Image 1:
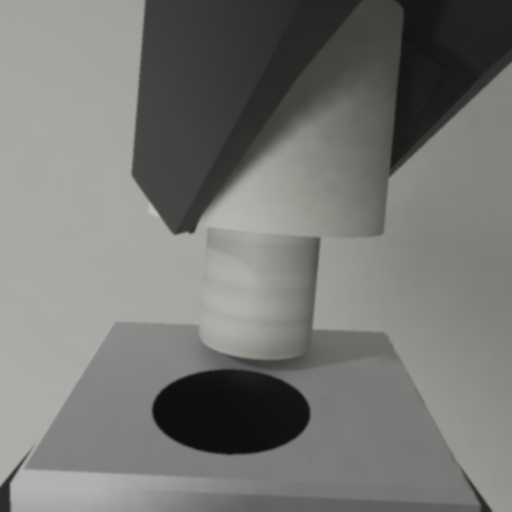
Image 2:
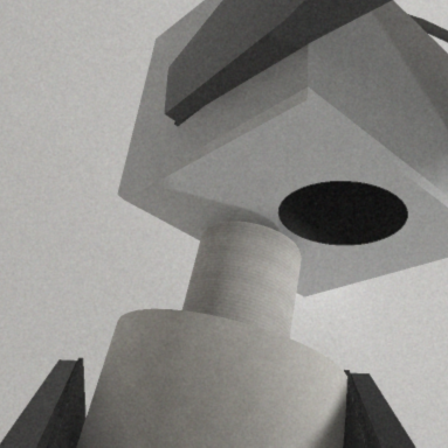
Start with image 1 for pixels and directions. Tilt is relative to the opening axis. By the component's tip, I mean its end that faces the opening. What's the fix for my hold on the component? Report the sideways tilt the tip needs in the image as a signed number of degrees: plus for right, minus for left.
3°

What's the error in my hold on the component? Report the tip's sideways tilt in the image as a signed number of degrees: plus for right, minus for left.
-3°

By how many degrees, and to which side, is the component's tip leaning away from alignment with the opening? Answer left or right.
3 degrees, left

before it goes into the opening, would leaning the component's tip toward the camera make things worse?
yes

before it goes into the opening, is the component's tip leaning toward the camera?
yes

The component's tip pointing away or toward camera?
toward

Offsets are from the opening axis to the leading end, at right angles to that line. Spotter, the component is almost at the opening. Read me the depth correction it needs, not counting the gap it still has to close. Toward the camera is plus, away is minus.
+18.3 mm

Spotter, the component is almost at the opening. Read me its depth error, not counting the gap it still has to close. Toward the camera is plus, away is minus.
-18.3 mm

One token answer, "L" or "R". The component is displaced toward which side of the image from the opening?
R

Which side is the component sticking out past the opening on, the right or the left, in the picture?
right

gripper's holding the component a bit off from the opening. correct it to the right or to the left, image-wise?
to the left
